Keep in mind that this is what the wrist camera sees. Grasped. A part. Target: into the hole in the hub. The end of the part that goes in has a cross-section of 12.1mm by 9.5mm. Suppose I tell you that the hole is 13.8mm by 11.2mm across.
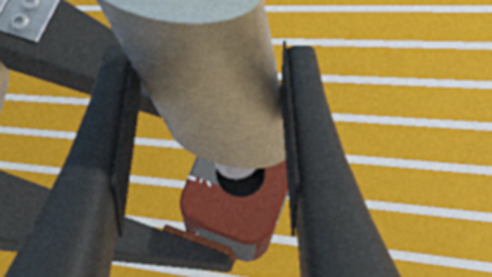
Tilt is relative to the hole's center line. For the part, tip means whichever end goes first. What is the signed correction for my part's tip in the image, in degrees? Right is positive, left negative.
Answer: -8°

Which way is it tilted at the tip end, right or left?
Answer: right

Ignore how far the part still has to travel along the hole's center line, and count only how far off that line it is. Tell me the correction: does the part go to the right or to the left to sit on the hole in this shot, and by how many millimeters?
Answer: To the right, 1.1 millimeters

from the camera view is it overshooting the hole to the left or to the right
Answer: to the left

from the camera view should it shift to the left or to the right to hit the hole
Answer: to the right

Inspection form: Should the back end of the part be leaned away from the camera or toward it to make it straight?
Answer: The back end should be leaned 3° toward the camera.

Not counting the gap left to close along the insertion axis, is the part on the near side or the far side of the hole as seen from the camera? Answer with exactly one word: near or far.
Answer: near

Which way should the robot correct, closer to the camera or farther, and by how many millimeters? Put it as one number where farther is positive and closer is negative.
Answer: +1.1 mm

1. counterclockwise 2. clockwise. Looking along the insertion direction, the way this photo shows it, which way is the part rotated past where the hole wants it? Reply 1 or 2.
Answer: 1
